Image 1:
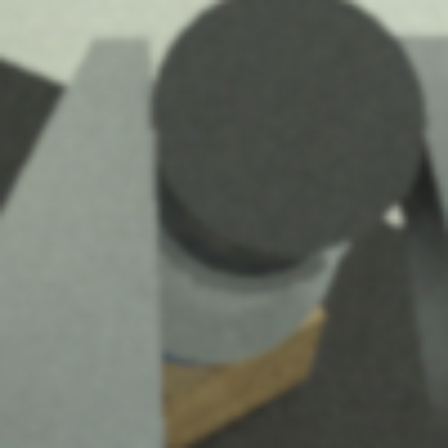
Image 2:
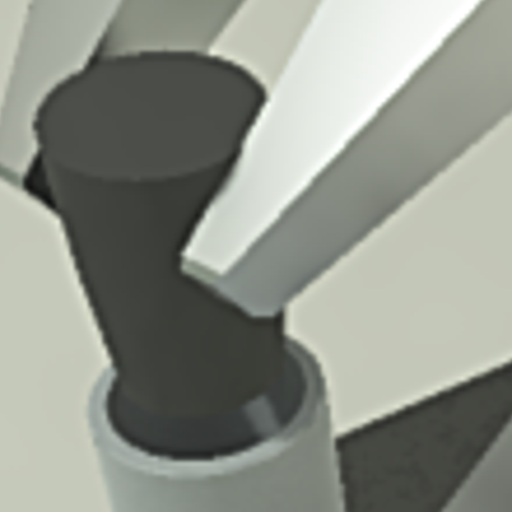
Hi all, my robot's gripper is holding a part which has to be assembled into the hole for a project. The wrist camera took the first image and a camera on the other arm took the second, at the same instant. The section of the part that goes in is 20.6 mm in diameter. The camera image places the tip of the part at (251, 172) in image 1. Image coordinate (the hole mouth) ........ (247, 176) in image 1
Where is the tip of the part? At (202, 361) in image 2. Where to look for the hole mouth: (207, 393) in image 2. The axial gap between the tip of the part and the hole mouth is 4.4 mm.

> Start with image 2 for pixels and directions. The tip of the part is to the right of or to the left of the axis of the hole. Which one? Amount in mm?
Right, 0.2 mm
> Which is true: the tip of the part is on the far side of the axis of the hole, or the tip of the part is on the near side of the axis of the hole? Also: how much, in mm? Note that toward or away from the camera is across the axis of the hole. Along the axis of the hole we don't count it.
Far side, 0.1 mm
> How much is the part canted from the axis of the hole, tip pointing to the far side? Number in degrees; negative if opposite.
0
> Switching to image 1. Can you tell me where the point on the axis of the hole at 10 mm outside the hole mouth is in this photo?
(256, 162)
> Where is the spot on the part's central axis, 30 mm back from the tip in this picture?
(284, 120)
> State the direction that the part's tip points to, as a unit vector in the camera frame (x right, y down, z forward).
[0.06, 0.23, 0.97]
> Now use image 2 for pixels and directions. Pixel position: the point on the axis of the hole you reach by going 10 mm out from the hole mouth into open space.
(192, 322)
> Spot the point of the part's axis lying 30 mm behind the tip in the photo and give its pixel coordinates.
(156, 129)
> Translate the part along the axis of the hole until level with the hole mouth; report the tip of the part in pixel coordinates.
(208, 392)
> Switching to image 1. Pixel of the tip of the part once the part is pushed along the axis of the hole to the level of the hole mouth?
(247, 178)
